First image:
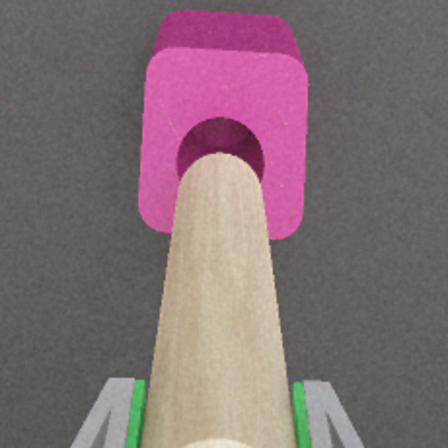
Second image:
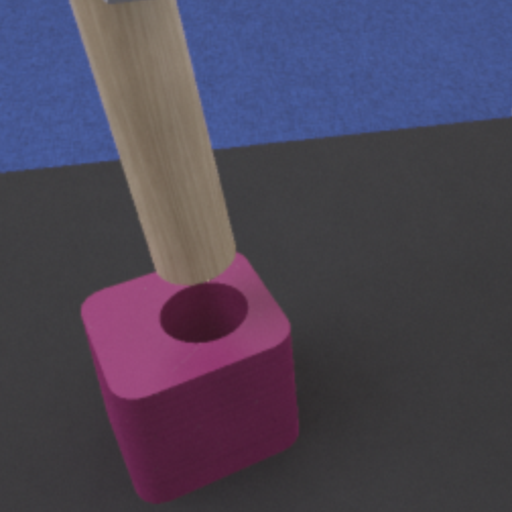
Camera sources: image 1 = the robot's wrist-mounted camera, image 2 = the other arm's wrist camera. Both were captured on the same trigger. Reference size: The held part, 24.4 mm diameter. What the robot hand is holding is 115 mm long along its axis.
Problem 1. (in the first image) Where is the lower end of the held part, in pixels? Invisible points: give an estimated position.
(220, 196)

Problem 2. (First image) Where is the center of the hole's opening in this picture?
(220, 163)

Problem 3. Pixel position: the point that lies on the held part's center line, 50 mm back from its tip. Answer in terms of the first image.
(219, 291)

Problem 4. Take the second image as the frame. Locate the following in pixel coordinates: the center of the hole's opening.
(204, 311)

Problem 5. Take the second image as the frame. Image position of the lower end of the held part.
(197, 261)

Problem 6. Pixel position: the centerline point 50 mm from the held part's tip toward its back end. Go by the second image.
(158, 122)

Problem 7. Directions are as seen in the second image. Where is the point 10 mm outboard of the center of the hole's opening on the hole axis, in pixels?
(200, 287)

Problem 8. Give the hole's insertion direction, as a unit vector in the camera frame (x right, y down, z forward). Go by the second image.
[0.02, 0.84, 0.54]

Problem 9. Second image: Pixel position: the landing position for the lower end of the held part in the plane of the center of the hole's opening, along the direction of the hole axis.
(205, 311)

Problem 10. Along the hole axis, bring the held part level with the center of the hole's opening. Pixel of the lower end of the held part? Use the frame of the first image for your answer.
(220, 164)

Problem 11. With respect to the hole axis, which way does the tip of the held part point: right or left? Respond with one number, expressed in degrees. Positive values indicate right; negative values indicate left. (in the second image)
5

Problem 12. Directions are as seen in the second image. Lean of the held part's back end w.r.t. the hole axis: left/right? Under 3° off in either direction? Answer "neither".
left

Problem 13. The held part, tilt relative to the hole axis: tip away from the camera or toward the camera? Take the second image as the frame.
away

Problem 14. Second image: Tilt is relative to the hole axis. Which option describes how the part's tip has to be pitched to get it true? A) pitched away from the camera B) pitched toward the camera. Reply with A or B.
B

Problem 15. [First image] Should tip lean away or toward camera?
toward

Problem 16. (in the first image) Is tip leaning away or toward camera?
away
